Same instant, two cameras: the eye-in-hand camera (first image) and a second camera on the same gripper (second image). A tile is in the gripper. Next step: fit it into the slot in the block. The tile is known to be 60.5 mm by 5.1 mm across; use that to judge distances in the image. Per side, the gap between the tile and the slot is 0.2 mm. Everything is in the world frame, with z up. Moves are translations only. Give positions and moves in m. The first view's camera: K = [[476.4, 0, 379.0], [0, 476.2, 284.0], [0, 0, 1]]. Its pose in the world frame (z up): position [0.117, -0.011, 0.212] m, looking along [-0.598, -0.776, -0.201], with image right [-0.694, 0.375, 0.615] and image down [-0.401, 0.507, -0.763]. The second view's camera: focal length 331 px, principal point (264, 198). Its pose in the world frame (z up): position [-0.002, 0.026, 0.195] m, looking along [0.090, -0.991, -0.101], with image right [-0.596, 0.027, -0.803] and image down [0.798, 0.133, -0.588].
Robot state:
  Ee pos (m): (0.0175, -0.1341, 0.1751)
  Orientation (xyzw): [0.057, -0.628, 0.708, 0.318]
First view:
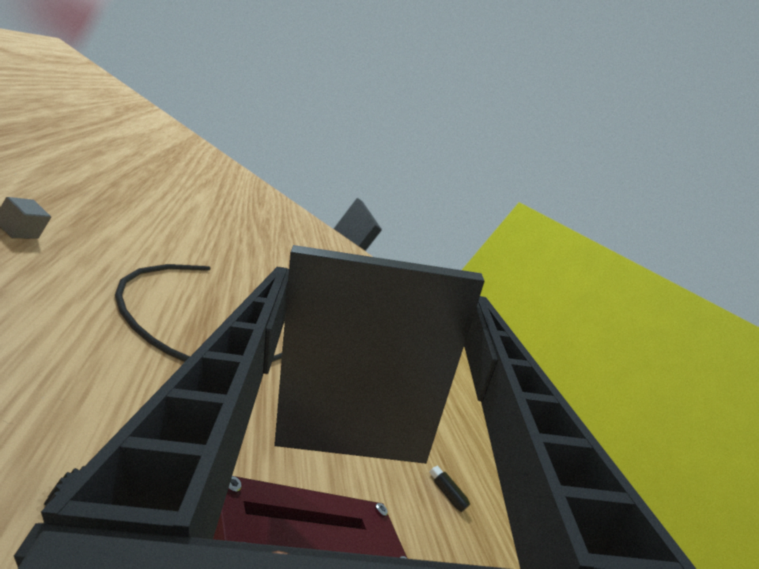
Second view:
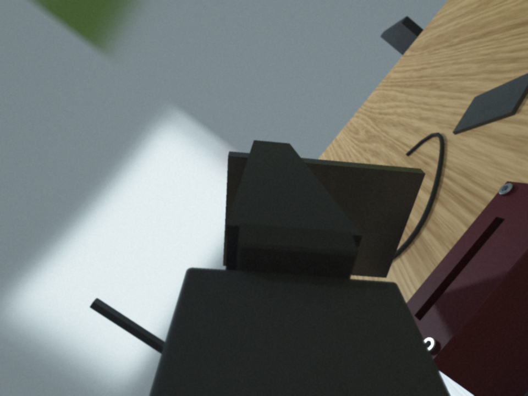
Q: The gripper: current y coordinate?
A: -0.1341
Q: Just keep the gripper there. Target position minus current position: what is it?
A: (0.0000, 0.0000, 0.0000)
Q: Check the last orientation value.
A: [0.057, -0.628, 0.708, 0.318]
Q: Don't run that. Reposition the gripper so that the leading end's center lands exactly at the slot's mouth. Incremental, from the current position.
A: (0.0001, 0.0065, -0.0310)
